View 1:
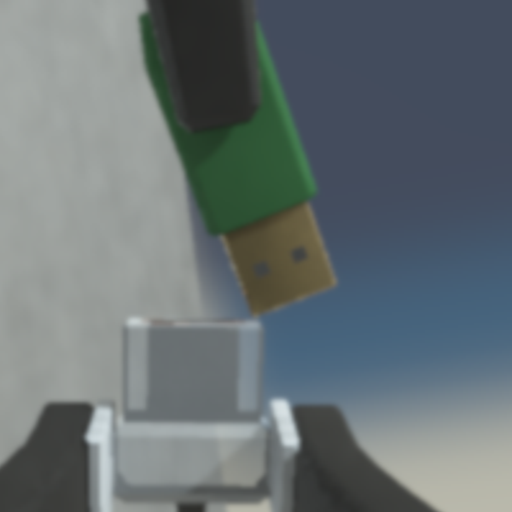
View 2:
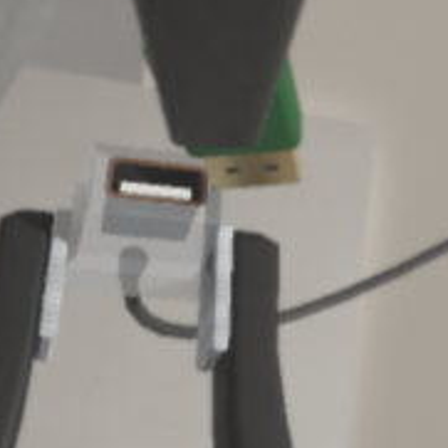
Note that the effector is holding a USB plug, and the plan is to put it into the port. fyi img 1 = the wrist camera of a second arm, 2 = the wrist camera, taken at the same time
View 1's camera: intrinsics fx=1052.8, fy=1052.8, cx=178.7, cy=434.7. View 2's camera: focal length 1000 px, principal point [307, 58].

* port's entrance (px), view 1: [193, 321]
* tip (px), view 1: [293, 299]
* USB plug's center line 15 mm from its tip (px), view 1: [254, 194]
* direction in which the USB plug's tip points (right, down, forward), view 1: [0.37, 0.90, 0.24]
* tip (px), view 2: [258, 173]
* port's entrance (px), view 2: [157, 181]
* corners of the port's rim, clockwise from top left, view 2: [113, 161], [202, 171], [201, 201], [110, 192]
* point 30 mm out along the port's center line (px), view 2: [198, 50]
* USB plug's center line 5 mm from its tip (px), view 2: [252, 156]
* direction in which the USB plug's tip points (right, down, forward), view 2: [0.11, 0.54, 0.83]
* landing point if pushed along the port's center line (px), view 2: [253, 184]
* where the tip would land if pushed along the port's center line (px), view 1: [292, 322]
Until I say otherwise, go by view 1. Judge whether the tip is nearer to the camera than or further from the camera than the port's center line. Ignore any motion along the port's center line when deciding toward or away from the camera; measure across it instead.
further
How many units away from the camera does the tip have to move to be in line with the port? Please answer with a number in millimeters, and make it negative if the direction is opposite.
-2
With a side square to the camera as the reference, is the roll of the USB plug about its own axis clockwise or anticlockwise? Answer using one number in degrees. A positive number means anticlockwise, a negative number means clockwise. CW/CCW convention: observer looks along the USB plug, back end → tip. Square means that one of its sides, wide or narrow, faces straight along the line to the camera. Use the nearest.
3
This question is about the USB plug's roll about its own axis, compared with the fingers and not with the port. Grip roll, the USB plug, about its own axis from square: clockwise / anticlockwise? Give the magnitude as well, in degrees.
0 deg
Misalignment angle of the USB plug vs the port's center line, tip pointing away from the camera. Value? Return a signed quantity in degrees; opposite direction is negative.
6
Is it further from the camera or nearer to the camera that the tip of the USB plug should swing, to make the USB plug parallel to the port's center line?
nearer
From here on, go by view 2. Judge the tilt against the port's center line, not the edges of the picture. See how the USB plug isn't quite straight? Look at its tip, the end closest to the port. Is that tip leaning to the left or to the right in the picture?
Right
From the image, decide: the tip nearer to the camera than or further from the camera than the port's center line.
further
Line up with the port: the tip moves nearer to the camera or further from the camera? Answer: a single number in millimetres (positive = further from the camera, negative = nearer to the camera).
-5
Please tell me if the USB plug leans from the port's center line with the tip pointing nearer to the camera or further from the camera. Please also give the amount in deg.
11 deg further
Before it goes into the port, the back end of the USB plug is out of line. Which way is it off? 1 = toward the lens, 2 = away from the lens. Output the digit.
1
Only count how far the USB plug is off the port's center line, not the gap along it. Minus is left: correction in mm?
-13 mm
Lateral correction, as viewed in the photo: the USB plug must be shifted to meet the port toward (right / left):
Left
